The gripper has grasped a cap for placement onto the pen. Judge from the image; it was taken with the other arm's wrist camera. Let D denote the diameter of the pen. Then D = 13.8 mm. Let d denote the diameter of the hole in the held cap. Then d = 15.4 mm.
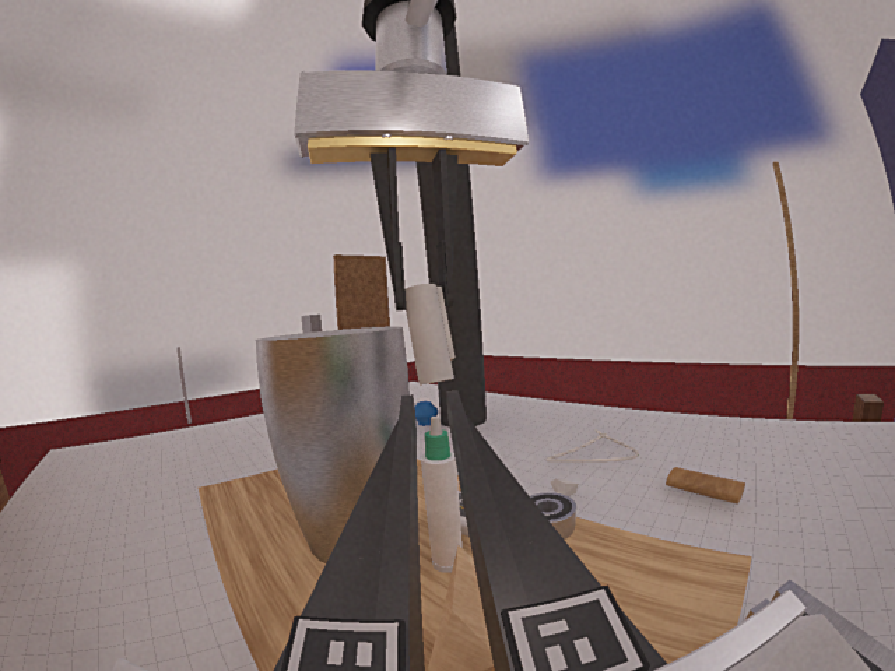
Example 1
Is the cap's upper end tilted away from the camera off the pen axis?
yes
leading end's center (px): [436, 381]
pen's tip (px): [434, 417]
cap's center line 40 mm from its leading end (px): [422, 306]
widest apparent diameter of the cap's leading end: 35 px
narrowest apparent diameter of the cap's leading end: 0 px
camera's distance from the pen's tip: 18.7 cm
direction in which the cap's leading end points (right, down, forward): [0.19, 0.97, -0.12]
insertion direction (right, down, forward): [0.07, 1.00, 0.07]
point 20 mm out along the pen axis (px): [432, 380]
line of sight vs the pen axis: 73°
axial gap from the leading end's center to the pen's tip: 18.8 mm
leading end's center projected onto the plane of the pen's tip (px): [439, 417]
